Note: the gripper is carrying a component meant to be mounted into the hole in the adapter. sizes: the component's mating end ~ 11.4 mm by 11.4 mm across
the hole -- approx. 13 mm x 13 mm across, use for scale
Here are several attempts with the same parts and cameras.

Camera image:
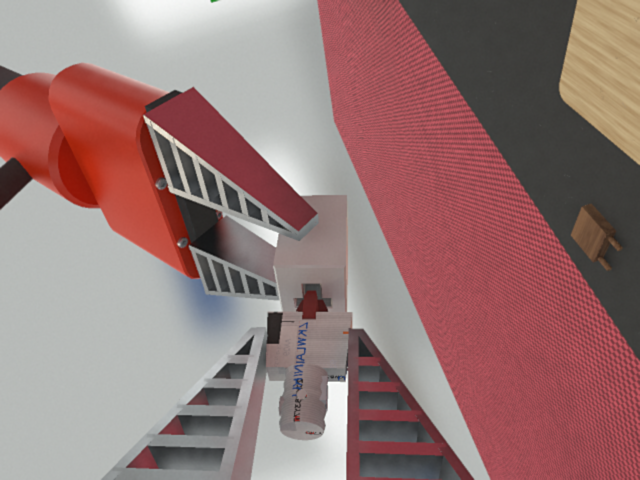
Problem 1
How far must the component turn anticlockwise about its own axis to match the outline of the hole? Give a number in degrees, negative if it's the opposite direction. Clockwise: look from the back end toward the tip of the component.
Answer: 0

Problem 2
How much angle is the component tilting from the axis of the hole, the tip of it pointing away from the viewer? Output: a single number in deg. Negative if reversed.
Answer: 0

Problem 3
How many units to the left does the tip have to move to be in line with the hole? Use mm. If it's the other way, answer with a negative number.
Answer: 0

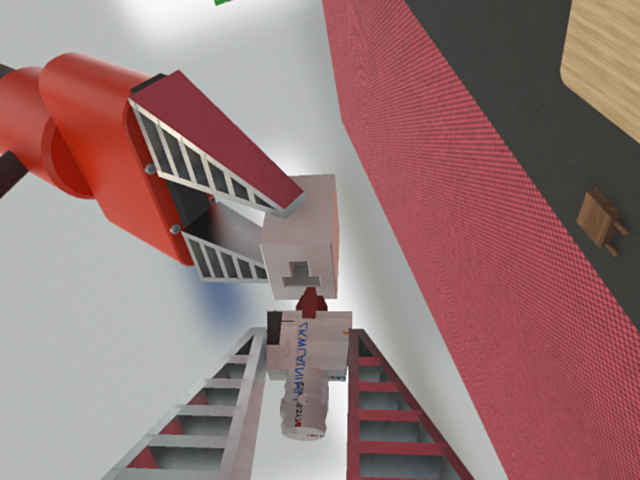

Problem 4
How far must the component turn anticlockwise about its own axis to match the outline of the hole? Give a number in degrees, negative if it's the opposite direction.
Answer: 2

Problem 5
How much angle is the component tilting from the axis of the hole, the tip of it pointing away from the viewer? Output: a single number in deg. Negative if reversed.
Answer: -6

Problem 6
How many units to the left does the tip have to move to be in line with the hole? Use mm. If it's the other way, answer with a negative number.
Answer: 5

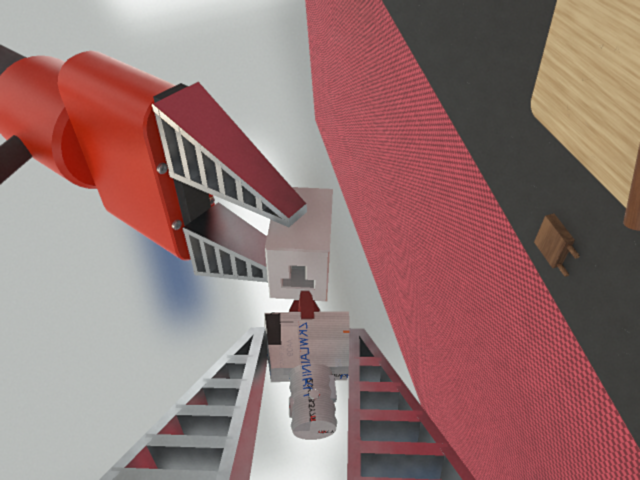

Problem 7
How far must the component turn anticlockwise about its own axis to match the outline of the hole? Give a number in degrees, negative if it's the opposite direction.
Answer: 4

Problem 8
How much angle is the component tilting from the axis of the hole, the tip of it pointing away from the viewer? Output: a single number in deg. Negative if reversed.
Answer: 1

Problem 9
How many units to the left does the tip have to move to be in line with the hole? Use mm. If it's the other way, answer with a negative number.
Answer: 3

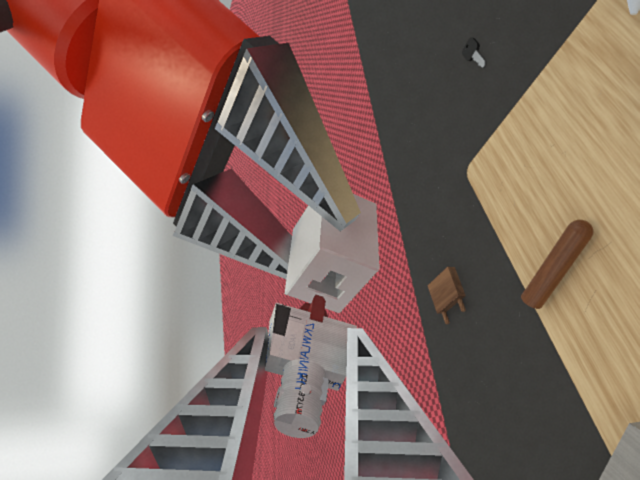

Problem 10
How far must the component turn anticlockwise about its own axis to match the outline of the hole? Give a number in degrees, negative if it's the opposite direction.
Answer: -11

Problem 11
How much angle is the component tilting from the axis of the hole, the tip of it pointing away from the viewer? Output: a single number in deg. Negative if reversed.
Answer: 7

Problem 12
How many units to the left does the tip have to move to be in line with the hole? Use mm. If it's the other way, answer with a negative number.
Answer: -5

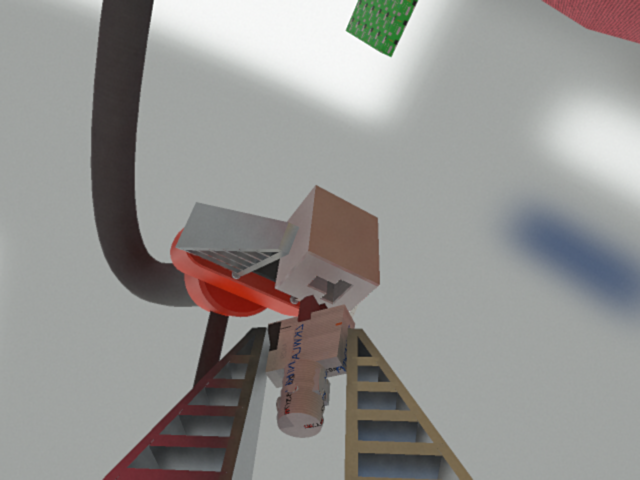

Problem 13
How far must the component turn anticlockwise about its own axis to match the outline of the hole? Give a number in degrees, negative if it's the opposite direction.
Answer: 35

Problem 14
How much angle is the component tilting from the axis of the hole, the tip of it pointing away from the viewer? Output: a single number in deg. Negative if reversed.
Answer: 7

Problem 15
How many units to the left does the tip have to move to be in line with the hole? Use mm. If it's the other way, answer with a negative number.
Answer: -5

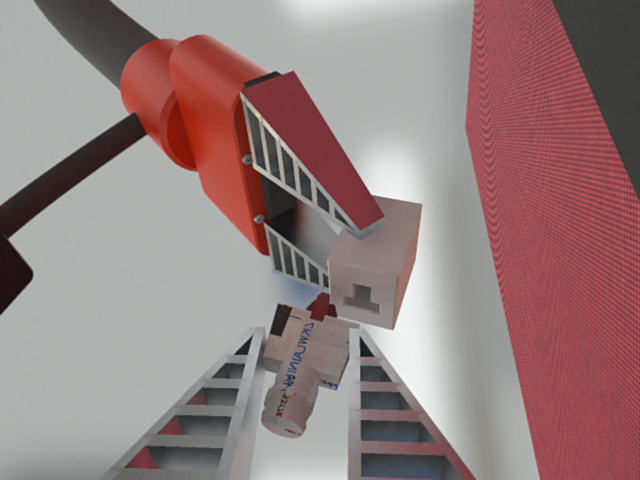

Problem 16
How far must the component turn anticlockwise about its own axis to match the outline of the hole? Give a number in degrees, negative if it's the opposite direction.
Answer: 7

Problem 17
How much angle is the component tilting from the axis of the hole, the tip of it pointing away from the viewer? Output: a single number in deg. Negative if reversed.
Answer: 3

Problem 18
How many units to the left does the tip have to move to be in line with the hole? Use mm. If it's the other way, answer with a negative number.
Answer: -12

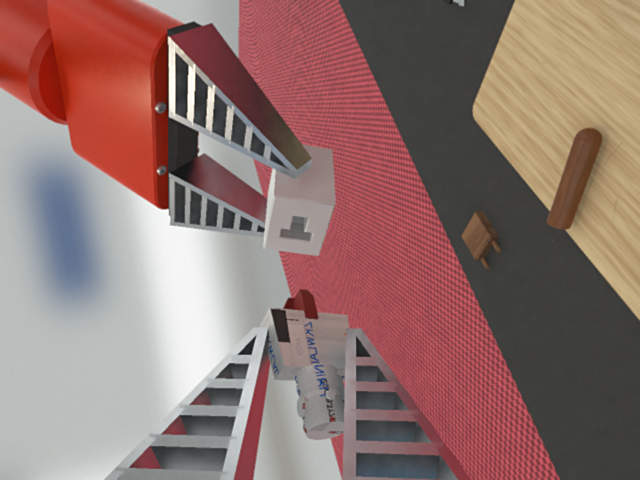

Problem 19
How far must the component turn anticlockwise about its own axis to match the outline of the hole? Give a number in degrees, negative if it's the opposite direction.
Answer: 11

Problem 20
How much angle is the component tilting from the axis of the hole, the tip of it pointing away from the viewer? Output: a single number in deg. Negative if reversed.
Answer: -1

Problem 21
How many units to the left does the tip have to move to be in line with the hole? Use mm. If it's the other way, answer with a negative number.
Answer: 1
